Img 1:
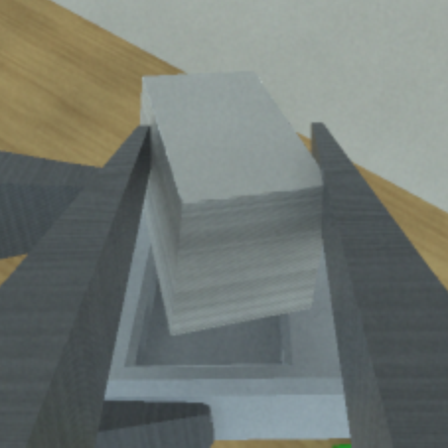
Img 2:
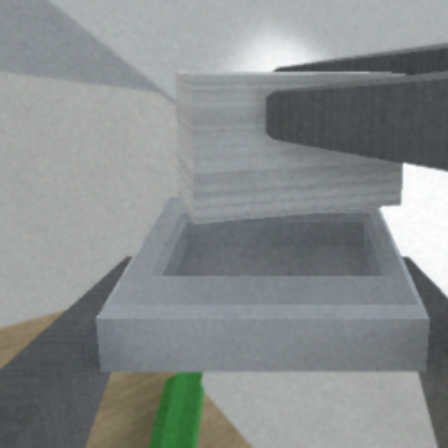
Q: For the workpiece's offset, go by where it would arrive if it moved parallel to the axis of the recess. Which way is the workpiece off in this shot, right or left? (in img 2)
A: It's off to the right.

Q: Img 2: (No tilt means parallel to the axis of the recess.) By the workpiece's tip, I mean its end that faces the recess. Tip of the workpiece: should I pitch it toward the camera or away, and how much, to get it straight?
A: Away, 6.8°

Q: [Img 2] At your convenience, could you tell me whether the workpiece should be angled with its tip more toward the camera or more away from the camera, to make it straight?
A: Away

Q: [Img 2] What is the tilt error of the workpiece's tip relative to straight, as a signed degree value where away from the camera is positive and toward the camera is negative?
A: -6.8°
